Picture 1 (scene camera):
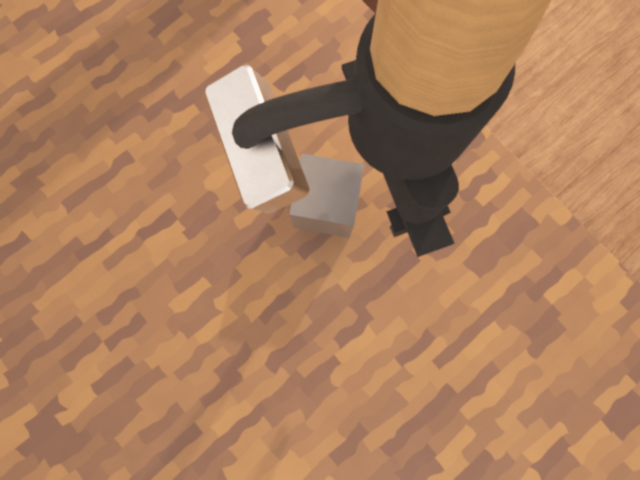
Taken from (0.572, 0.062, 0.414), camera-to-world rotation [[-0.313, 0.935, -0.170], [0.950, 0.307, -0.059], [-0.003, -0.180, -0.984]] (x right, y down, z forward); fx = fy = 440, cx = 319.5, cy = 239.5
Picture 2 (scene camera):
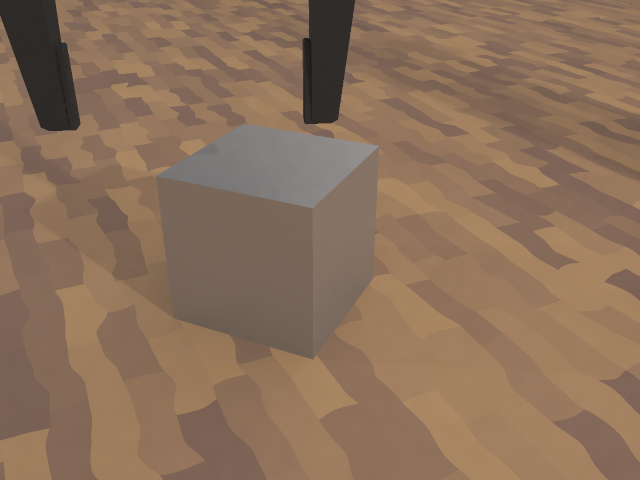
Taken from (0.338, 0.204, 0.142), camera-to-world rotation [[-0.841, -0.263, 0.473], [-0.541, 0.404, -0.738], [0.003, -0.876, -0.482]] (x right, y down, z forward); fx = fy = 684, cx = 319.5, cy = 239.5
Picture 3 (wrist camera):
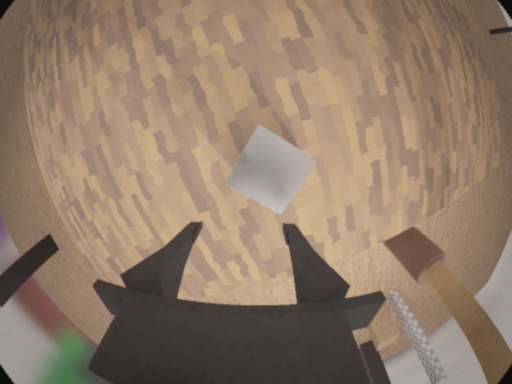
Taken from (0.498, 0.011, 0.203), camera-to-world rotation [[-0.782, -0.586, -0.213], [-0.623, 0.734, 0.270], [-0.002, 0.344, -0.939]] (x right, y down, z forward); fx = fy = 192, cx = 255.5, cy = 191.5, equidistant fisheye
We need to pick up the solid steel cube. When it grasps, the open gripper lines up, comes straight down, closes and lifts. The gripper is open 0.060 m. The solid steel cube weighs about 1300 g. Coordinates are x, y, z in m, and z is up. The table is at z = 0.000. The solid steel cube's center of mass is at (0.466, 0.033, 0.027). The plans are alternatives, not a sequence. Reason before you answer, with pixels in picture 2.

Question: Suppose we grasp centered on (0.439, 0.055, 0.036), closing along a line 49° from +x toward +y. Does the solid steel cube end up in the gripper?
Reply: Open fingertips: (205, 273) and (396, 245)
Their height above the table: 0.036 m
Way in: clear.
The fingers overlap it by 0.019 m from their tips.
They meet a corner or a slope.
That's too steep for friction to hold.
Answer: No.

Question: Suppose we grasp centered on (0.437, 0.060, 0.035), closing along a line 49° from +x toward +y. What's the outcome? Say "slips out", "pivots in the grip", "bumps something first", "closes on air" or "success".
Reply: Open fingertips: (200, 285) and (394, 256)
Their height above the table: 0.035 m
Way in: clear.
The fingers overlap it by 0.020 m from their tips.
They meet a corner or a slope.
That's too steep for friction to hold.
Answer: slips out
